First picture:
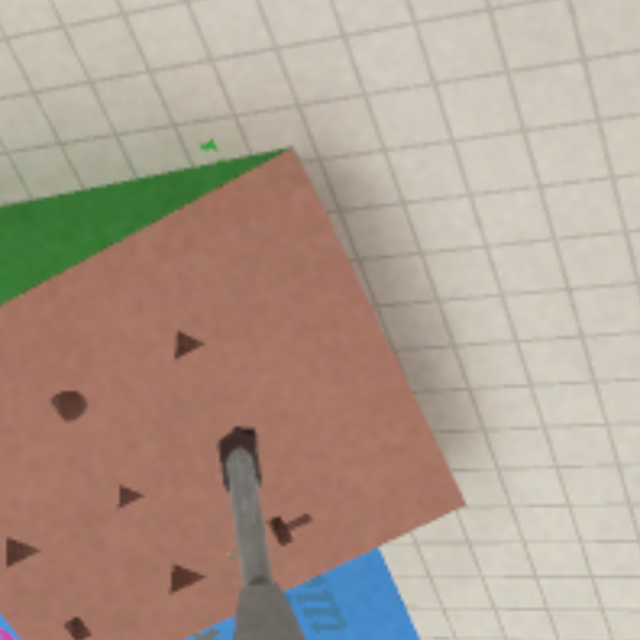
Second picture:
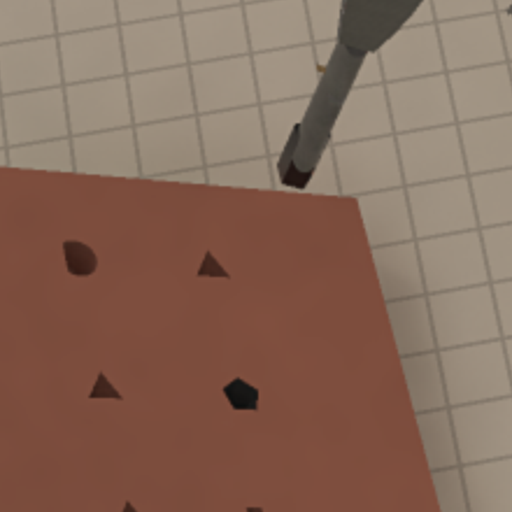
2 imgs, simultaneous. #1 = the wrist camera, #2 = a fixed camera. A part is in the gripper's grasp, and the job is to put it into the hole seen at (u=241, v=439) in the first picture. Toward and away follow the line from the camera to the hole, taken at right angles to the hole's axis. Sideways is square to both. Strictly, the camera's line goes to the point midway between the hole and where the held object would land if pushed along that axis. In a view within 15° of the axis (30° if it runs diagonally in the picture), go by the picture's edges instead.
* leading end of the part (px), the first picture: (236, 442)
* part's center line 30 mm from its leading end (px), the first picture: (264, 623)
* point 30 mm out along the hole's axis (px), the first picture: (297, 585)
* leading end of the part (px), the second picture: (293, 175)
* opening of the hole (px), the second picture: (241, 395)
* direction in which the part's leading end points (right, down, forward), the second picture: [-0.37, 0.55, 0.74]
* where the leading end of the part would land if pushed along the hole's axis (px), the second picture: (224, 275)
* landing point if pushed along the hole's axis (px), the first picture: (199, 345)
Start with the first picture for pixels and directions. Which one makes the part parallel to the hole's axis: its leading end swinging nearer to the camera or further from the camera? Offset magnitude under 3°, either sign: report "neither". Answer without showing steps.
neither
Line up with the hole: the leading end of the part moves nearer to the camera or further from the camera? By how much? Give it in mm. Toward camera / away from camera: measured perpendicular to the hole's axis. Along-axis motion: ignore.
further, 17.5 mm
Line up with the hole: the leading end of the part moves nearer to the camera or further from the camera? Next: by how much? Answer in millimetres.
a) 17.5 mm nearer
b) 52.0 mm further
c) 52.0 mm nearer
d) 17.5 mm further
d
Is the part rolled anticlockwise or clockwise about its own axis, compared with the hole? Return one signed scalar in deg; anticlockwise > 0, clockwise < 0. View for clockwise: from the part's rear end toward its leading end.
-19
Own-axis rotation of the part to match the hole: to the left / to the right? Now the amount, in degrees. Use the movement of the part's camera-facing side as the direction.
left, 19°
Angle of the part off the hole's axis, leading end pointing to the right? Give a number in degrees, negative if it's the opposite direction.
8
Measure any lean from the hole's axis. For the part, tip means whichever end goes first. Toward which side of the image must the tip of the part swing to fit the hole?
Left
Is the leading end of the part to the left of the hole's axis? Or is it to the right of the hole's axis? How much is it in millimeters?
left, 0.7 mm
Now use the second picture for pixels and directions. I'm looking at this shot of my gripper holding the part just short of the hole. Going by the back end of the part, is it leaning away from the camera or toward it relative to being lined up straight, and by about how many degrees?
Toward the camera, 4°
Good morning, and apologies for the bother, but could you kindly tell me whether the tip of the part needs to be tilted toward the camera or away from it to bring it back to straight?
Toward
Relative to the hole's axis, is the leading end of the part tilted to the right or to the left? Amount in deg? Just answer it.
right, 6°
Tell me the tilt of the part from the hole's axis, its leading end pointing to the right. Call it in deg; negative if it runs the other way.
6
